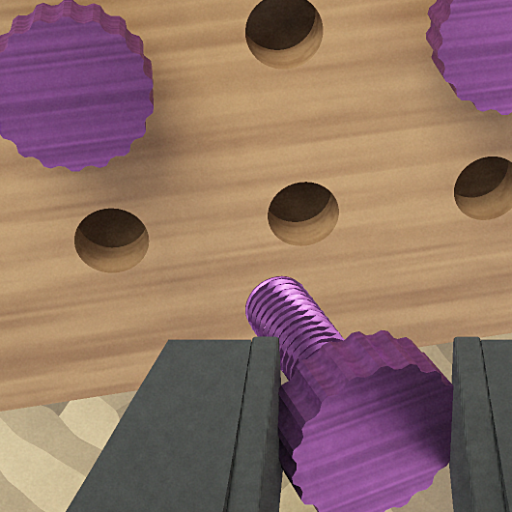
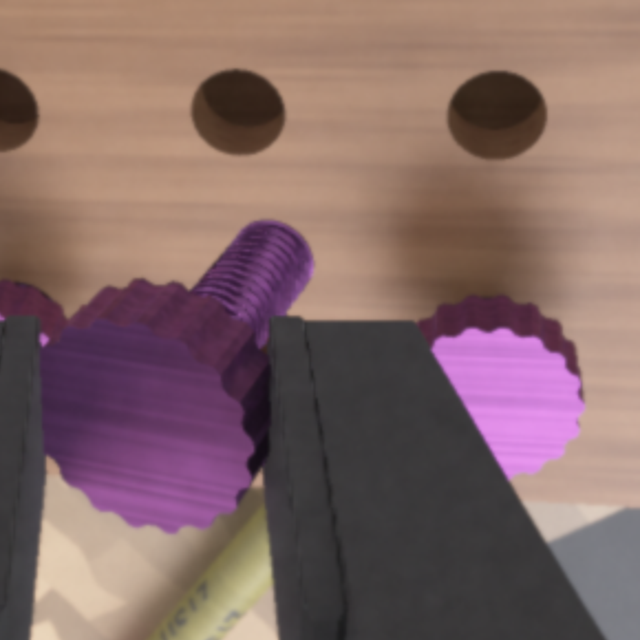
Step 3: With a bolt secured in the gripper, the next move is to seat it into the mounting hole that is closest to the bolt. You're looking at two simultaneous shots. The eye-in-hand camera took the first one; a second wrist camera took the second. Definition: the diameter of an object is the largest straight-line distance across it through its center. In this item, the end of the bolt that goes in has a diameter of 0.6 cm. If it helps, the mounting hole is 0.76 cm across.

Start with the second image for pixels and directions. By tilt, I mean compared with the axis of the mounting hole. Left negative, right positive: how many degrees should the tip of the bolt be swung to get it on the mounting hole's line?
-15°
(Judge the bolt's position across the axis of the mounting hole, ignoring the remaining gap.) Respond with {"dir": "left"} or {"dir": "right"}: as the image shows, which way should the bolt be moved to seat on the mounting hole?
{"dir": "left"}
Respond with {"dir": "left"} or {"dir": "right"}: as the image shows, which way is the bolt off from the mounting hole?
{"dir": "right"}
